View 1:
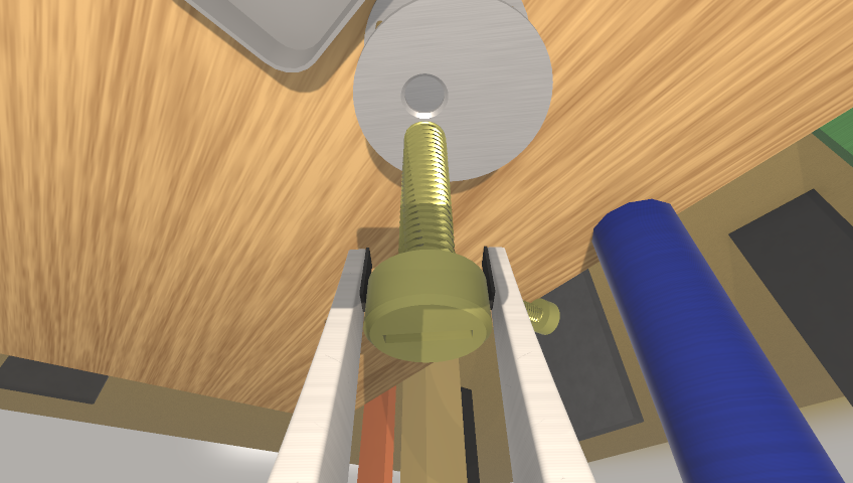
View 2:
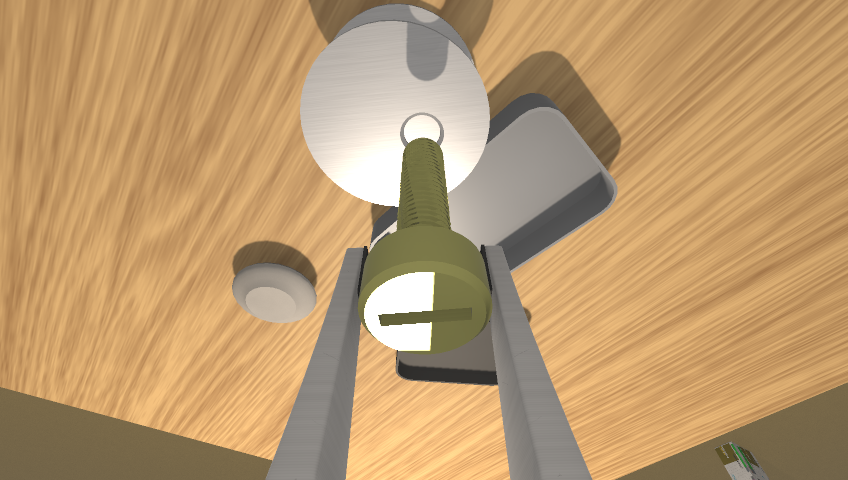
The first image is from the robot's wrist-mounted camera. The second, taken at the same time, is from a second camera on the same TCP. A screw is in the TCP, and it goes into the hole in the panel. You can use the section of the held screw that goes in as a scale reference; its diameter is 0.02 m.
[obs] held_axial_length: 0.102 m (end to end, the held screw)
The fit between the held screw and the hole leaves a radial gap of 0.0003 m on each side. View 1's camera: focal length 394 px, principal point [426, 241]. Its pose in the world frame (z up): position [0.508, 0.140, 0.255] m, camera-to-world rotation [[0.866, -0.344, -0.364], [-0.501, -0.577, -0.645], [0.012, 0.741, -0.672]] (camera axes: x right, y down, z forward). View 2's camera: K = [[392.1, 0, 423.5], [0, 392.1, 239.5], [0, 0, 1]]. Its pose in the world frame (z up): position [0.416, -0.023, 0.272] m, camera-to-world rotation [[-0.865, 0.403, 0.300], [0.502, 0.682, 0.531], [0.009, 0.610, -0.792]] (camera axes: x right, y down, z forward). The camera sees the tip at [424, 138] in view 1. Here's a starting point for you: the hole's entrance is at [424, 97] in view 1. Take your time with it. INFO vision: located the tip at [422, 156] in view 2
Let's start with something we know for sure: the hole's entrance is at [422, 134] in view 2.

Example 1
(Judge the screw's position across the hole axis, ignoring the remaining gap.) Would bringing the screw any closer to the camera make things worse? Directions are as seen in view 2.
Yes
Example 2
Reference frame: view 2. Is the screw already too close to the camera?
Yes
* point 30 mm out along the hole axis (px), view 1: [425, 128]
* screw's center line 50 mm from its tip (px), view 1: [426, 213]
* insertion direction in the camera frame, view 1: [-0.01, -0.74, 0.67]
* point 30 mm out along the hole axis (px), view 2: [422, 158]
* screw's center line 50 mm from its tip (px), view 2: [423, 213]
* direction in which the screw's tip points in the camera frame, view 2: [-0.01, -0.61, 0.79]
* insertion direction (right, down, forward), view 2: [-0.01, -0.61, 0.79]
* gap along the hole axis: 33.7 mm
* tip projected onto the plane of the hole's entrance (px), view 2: [422, 129]
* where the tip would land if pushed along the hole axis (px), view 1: [424, 102]
